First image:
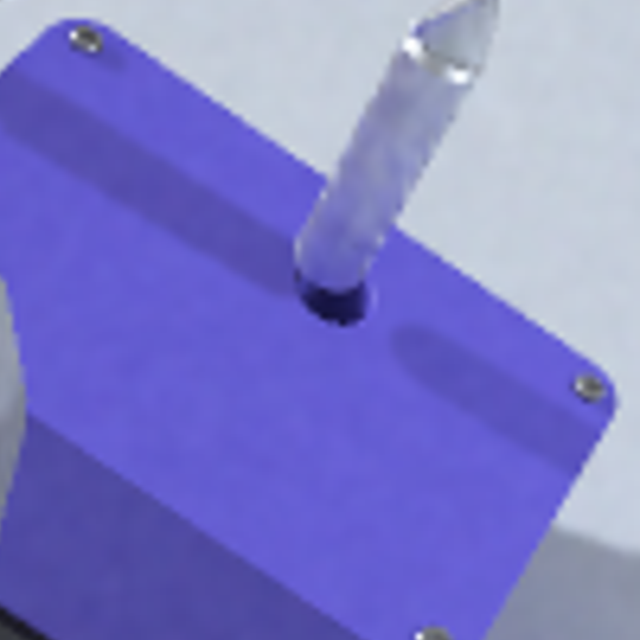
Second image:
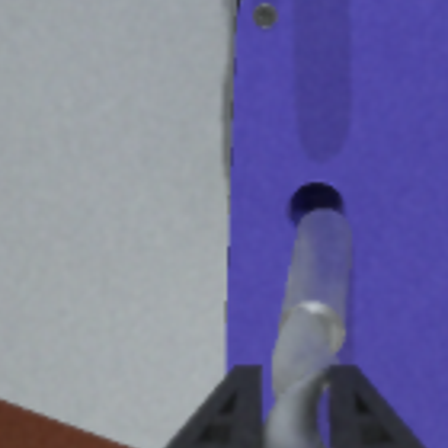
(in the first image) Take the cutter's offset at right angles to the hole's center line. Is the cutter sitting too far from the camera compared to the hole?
No
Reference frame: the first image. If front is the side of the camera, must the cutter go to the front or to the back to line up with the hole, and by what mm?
To the back, 1.3 mm.
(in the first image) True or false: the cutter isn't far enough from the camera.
True
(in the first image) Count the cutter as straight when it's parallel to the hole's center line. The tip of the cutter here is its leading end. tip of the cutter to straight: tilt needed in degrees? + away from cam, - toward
+4°
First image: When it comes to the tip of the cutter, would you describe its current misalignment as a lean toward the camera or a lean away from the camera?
Toward
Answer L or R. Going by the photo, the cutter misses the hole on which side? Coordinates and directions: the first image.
L
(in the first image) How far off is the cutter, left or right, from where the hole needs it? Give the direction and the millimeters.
3.1 mm left
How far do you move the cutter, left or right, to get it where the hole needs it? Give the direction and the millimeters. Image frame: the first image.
3.1 mm right
